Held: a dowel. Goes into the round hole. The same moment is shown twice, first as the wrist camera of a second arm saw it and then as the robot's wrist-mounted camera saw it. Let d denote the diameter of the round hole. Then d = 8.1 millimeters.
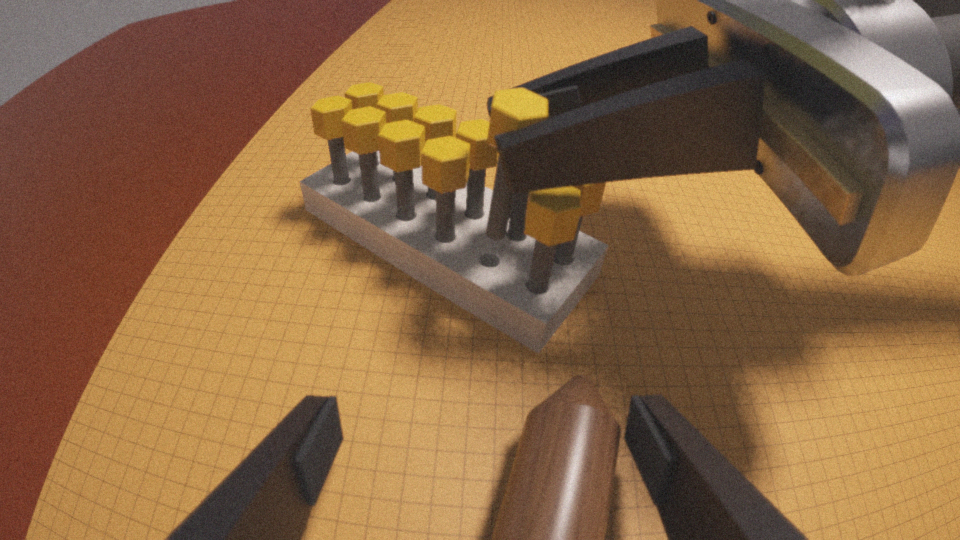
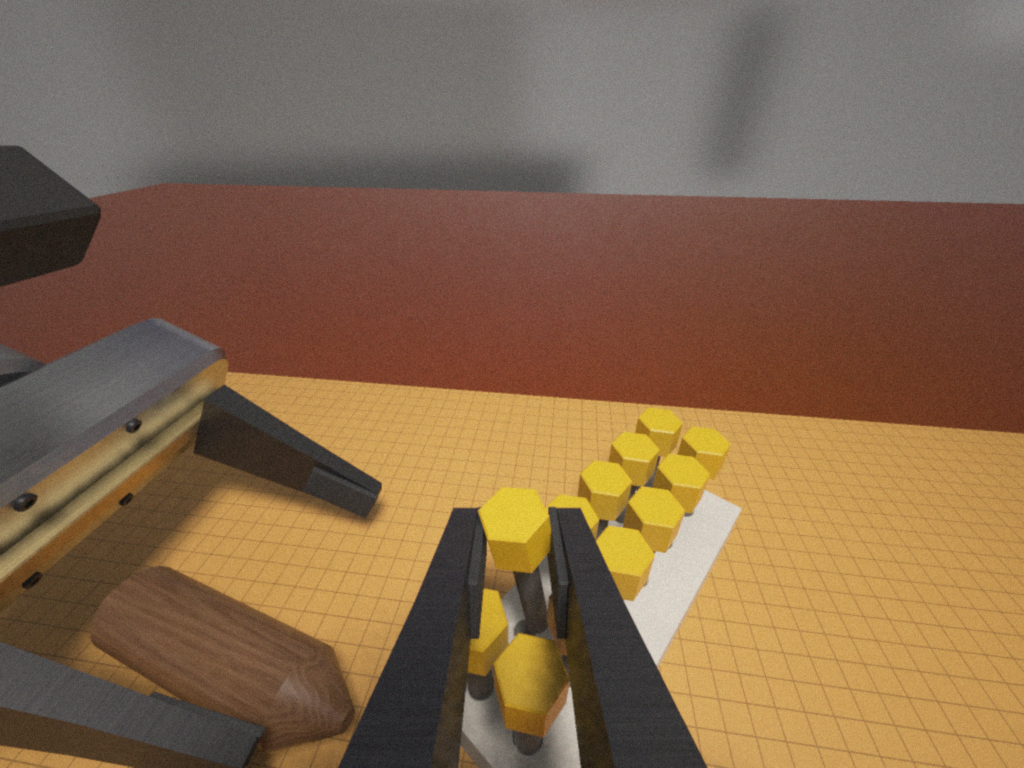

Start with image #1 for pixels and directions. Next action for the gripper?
Tilt the dowel's back end 4° left and 8° away from the camera, pivoting on its leading end. Move the dowel 1 mm left and 4 mm towards the camera. Then push it straight in.

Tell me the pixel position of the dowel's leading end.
(495, 232)

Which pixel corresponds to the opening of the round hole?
(489, 259)

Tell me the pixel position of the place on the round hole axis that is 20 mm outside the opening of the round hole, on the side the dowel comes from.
(493, 219)

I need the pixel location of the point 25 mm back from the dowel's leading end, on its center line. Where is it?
(505, 184)

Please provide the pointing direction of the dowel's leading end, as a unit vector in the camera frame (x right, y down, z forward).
[-0.10, 0.60, 0.79]

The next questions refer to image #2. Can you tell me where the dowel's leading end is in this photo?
(537, 621)

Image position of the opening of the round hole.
(525, 630)

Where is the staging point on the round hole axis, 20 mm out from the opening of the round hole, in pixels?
(526, 598)

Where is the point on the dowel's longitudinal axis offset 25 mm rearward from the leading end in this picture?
(528, 581)

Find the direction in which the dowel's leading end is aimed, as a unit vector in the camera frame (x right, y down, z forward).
[0.14, 0.80, 0.58]

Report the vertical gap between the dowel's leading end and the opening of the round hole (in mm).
10

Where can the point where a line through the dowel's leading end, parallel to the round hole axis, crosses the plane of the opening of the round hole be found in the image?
(536, 637)

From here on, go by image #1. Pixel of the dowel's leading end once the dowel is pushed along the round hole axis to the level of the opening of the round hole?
(493, 252)
